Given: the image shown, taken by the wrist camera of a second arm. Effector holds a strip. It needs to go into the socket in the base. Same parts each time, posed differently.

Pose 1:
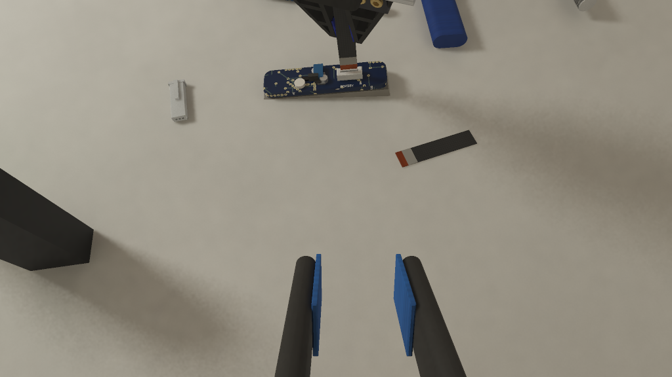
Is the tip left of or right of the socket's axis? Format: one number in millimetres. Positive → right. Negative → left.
0
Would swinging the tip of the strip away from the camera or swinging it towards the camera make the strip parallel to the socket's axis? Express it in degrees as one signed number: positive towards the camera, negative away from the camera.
0
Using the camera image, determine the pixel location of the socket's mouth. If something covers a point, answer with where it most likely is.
[349, 70]

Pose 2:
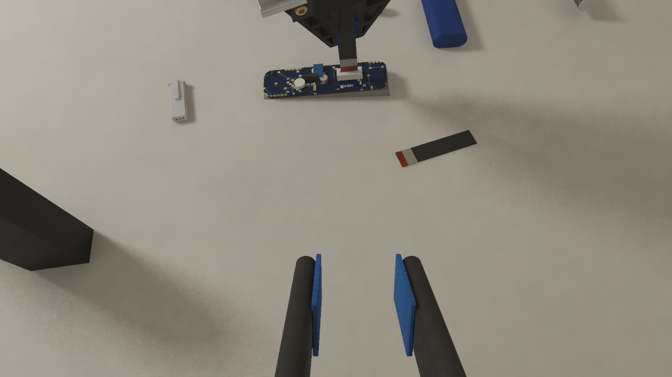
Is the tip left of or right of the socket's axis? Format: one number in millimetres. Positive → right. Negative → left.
0
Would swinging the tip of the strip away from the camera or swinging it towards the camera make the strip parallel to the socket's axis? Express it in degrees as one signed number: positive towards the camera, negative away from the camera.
0
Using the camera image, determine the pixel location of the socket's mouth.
[349, 70]

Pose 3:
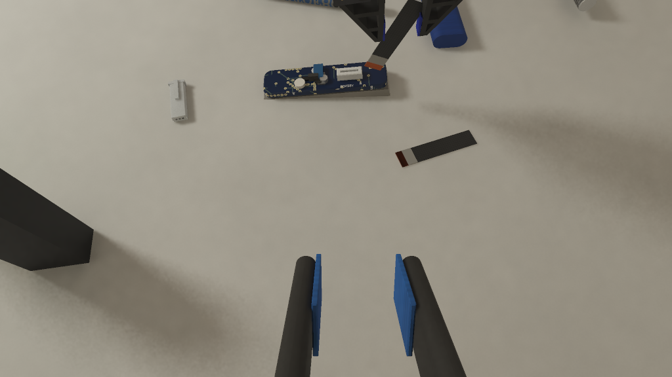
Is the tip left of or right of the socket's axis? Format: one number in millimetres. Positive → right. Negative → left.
14
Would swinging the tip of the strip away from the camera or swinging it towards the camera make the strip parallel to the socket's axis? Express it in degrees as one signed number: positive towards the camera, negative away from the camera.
0
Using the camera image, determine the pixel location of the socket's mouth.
[349, 70]

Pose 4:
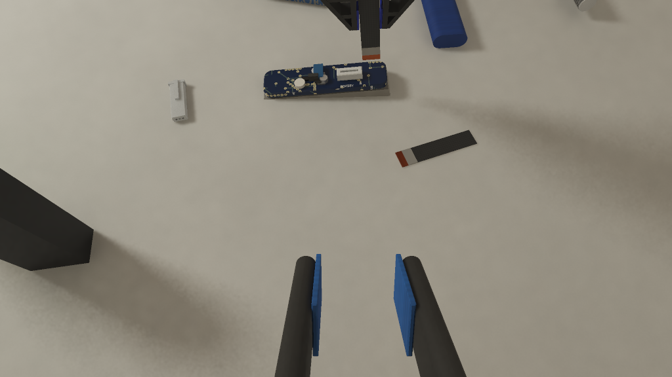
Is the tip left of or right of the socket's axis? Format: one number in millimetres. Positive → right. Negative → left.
14
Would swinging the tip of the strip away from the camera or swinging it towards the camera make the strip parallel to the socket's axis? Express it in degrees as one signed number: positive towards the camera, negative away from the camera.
3
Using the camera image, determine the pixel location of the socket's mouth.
[349, 70]

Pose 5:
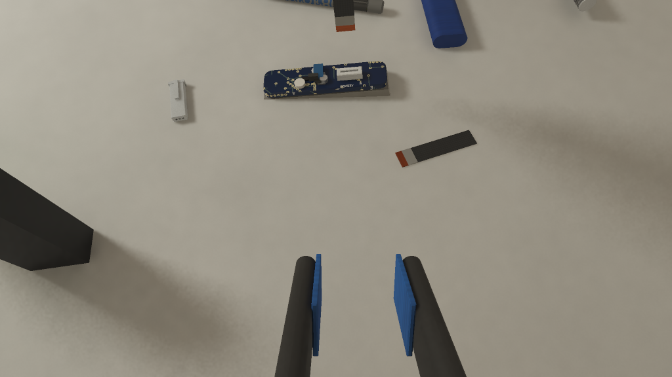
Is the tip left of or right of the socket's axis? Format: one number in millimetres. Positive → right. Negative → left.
0
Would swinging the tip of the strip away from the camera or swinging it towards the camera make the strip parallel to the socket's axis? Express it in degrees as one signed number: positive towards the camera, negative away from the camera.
0
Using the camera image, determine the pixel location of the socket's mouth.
[349, 70]

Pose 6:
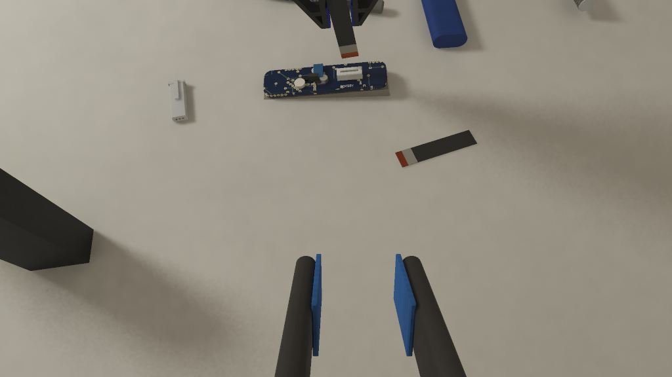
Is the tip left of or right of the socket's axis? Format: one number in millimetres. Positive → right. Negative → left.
1
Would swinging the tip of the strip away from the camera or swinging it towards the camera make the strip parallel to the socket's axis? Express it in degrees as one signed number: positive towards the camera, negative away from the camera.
0
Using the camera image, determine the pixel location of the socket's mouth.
[349, 70]

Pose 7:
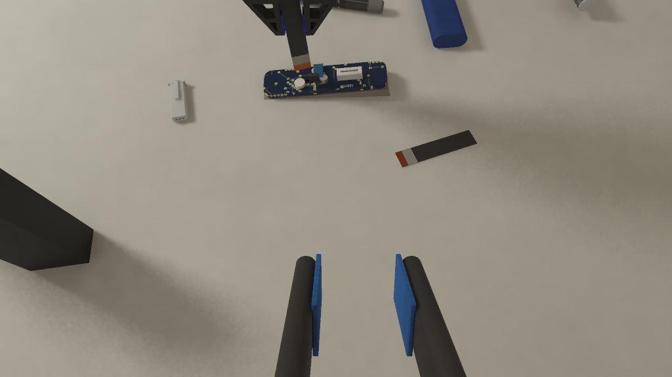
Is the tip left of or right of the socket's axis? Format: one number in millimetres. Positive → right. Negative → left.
-28
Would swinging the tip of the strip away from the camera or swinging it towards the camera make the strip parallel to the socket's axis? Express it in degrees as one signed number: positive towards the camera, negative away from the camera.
-8
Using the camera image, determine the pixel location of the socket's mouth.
[349, 70]

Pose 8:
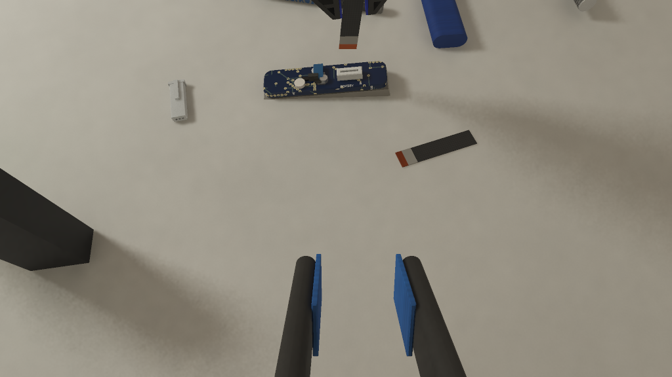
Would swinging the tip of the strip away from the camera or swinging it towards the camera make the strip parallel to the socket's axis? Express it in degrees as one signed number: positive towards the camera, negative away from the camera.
3
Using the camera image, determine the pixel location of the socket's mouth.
[349, 70]
